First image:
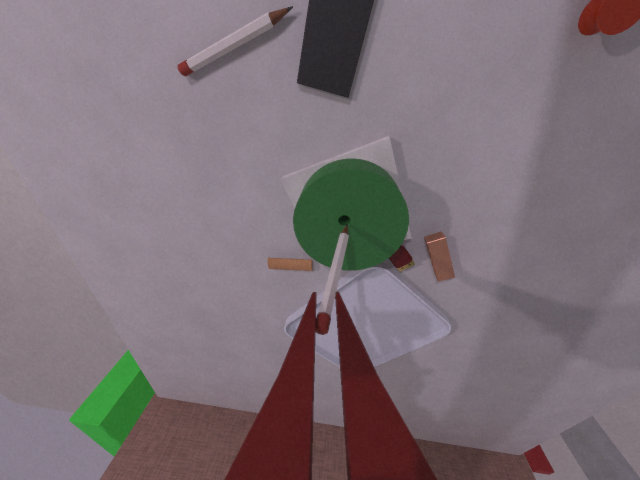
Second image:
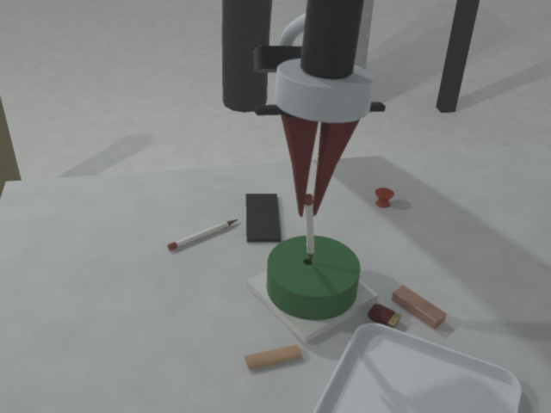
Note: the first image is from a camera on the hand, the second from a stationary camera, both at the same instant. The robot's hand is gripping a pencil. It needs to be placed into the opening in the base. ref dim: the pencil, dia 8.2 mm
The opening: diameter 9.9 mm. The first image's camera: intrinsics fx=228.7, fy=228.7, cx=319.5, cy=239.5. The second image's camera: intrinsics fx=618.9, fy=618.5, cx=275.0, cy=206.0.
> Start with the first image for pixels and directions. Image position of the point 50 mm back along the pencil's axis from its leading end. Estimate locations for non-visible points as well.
[336, 266]
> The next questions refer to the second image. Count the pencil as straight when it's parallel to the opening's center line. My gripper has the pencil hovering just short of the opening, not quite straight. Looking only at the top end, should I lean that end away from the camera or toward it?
Away from the camera.
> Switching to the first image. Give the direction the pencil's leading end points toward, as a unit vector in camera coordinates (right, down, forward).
[0.23, -0.64, 0.73]
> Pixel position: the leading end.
[347, 224]
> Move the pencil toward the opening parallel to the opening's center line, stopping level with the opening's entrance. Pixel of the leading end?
[347, 223]
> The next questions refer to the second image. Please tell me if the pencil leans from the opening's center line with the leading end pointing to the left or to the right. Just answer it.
Right
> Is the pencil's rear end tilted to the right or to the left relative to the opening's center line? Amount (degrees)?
Left, 4°
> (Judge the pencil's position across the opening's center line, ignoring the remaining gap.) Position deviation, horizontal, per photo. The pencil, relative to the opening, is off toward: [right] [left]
Right
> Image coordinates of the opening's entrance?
[308, 261]
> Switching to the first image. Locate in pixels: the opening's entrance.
[344, 221]
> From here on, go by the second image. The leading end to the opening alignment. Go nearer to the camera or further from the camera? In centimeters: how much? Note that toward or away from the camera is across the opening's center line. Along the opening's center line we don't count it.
Further, 0.12 cm
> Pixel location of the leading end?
[311, 261]
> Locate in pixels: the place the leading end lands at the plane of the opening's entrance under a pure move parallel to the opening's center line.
[310, 262]
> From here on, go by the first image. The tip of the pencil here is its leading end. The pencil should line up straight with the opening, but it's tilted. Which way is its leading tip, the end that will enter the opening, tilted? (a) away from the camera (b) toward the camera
b
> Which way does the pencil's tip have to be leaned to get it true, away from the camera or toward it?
Away
